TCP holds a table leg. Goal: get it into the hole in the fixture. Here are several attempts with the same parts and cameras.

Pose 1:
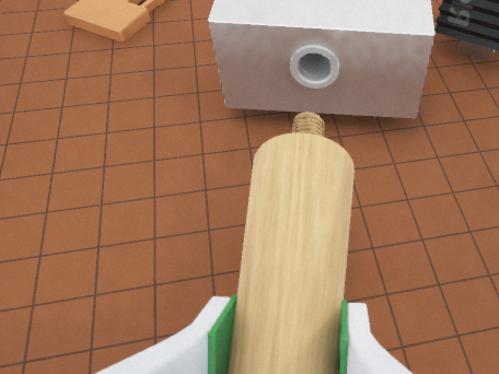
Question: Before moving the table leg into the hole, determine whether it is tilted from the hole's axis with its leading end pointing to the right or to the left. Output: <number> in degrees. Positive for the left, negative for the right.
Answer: 0
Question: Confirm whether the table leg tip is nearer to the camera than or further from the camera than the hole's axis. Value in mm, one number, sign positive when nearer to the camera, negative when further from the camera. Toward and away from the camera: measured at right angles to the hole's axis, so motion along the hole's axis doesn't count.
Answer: 0.0
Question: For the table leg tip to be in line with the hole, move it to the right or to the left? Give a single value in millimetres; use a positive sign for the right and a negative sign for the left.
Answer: 0.0
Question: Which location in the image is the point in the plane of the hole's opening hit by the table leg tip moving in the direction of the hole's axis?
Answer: x=314, y=68

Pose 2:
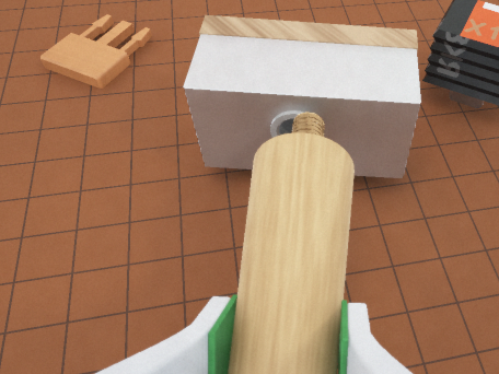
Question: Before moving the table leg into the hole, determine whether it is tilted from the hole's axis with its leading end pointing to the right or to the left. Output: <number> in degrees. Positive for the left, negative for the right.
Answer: 0
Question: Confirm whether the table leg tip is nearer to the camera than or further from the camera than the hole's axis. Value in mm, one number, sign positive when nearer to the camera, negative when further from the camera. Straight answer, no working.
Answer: 8.4
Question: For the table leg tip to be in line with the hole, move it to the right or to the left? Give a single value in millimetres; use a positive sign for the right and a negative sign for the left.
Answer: -3.7
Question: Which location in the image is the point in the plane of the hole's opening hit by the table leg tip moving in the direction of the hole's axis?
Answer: x=309, y=115
